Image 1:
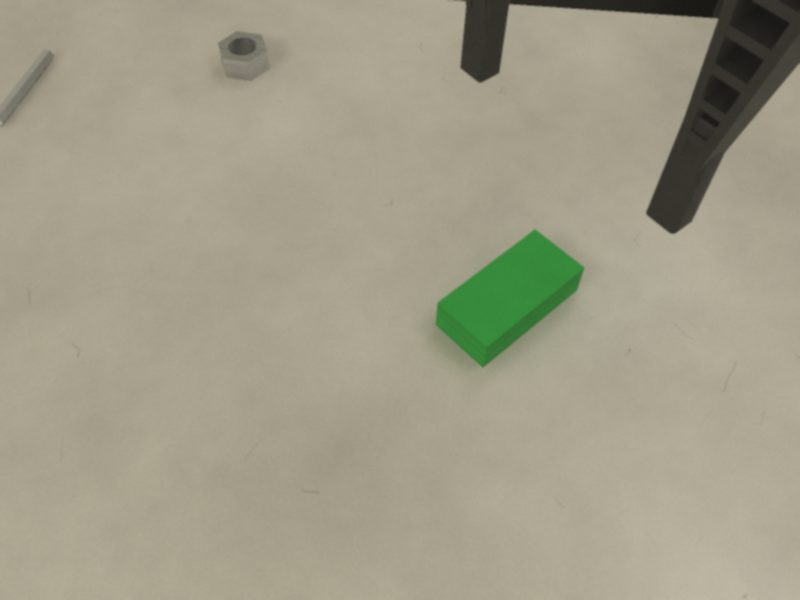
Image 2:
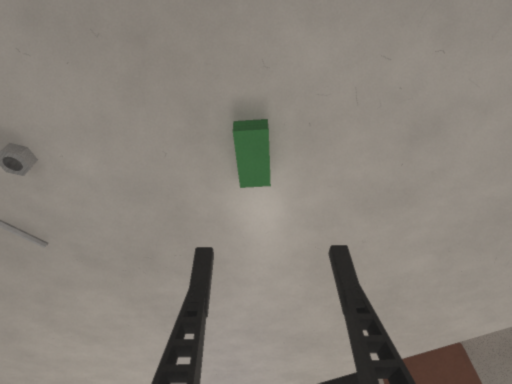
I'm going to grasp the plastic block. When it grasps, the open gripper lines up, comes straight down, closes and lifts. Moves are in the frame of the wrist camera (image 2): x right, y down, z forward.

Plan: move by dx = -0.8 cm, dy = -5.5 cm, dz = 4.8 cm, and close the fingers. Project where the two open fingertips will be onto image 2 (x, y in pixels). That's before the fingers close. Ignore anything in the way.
(211, 154) and (298, 153)

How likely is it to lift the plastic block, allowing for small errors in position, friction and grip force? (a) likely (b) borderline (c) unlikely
b

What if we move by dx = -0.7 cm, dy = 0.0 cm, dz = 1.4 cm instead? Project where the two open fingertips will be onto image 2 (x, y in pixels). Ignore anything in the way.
(205, 246) and (310, 244)

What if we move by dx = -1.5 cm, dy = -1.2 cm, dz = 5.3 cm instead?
(202, 217) and (287, 216)

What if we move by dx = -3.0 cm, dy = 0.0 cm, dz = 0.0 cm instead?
(154, 251) and (269, 249)

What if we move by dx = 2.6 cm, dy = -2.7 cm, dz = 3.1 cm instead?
(263, 196) and (358, 195)
